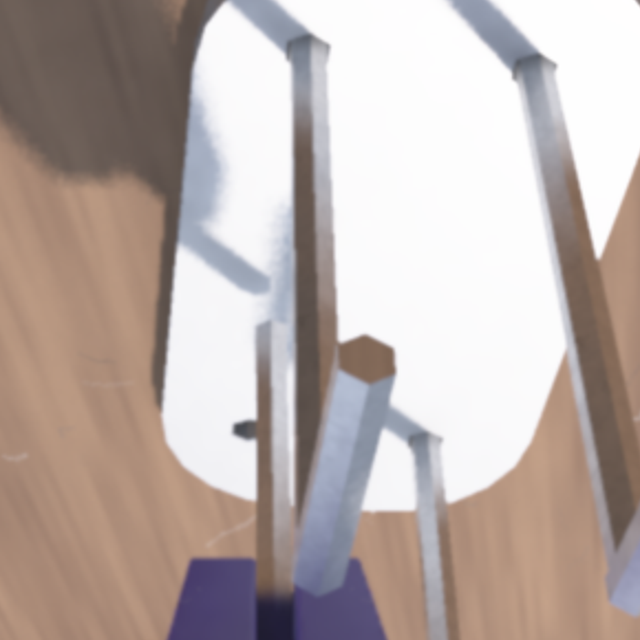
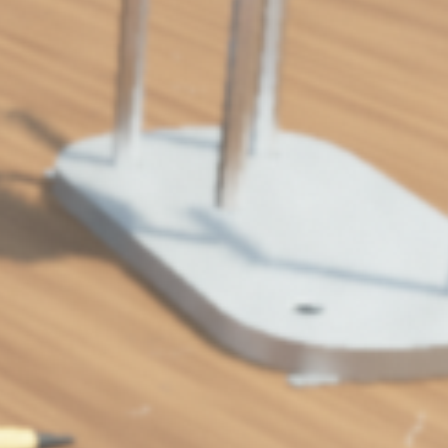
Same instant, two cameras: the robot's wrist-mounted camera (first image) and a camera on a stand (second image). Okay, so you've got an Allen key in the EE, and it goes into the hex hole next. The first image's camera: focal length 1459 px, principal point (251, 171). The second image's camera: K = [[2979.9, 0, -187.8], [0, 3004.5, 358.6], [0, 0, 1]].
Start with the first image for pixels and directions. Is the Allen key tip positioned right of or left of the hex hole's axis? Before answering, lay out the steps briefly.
Tip at (270, 329), hex hole at (248, 430)
Gap along the axis ≈ 5.7 mm
Pushed straight in, it lands at (271, 295)
Its miss has a component of 20.6 px right
Scale that way ≈ 7.36 px/mm
Offset = 20.6 / 7.36 = 2.8 mm
Final answer: Right

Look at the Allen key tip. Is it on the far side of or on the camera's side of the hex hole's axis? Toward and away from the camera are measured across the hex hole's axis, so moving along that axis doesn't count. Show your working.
The first image: tip at (270, 329), hex hole at (248, 430)
The second image: tip at (228, 208), hex hole at (306, 308)
Let g be the gap along the axis, d the offset away from the first image's camera, and s the offset to the right in the first image
s ≈ 2.8 mm
In the first image it looks -12.7 mm out along the axis: 0.8 g + 0.6 d = -12.7
In the second image it looks 14.2 mm out along the axis: 0.94 g - 0.29 d + 0.19 s = 14.2
Solving: g = 5.7 mm, d = -28.7 mm
Final answer: Camera's side
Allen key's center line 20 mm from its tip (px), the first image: (272, 459)
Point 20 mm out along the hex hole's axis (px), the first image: (246, 552)
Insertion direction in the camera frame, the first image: [0.01, -0.68, 0.73]
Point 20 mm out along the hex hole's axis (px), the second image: (318, 178)
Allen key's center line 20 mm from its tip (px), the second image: (239, 83)
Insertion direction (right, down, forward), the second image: [-0.02, 0.93, 0.37]
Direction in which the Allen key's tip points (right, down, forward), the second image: [-0.04, 0.93, 0.37]
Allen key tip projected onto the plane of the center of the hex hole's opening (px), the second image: (225, 243)

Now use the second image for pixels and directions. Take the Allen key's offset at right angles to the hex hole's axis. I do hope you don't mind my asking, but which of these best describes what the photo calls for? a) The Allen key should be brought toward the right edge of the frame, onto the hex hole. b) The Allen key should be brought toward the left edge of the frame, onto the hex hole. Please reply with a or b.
a

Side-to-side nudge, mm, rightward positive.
12.9 mm
